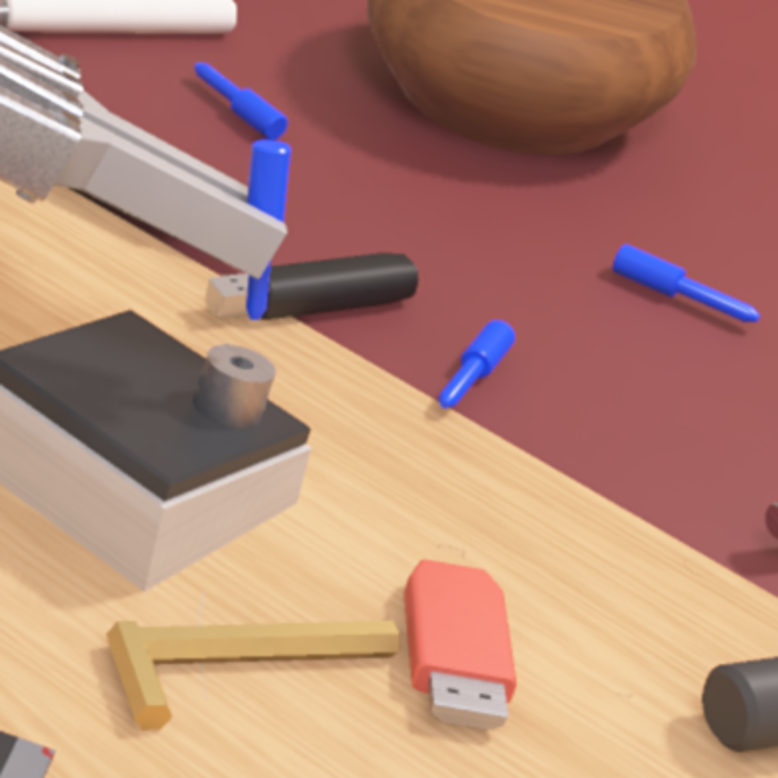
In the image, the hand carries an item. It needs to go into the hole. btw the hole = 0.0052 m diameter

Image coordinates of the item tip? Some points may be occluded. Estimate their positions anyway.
[254, 318]
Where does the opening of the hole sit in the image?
[241, 362]
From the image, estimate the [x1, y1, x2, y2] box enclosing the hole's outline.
[229, 356, 253, 369]
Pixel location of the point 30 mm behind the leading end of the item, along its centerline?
[268, 179]
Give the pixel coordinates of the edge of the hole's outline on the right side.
[253, 366]
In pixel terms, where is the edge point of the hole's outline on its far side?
[243, 357]
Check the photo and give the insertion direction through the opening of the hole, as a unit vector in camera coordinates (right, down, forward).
[-0.21, 0.88, 0.43]
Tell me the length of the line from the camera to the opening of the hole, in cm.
48.5 cm
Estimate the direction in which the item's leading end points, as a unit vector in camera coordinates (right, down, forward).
[-0.05, 0.96, 0.29]
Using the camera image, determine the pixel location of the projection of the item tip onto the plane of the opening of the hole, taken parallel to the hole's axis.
[241, 359]
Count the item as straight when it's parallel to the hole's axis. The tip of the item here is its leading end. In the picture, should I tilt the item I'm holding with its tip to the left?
Yes
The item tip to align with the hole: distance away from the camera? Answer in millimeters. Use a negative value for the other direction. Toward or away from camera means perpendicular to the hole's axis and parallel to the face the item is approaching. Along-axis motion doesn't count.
-1.3
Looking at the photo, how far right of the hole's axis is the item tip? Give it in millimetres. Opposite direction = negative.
-0.3
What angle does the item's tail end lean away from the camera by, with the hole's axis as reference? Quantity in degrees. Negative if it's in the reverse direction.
6
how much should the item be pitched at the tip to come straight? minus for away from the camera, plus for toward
-6°
